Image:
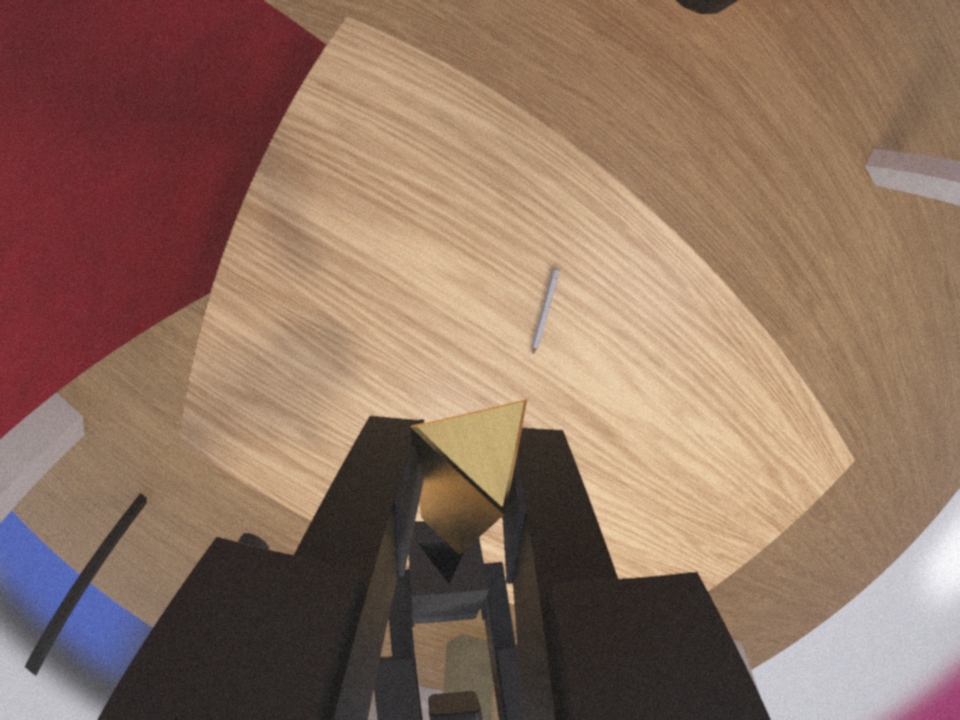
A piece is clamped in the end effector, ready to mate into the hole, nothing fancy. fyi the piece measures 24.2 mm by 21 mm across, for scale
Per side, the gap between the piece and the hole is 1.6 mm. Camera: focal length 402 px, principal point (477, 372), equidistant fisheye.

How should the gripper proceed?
Swing the piece's back end 19.9° farther from the camera, pivoting on its tip. Twist it 10.5° clockwise, as seen from its back end. Shift the piece 2.3 mm farther from the camera. Then slide it straight in.

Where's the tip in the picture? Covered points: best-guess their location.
(450, 526)

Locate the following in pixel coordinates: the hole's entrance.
(445, 555)

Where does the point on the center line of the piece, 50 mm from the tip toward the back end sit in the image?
(458, 506)

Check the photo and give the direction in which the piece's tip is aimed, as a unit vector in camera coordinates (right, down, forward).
[-0.11, 0.49, 0.86]

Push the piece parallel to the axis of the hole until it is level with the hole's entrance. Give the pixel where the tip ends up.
(446, 559)

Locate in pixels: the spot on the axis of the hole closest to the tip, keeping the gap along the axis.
(449, 521)
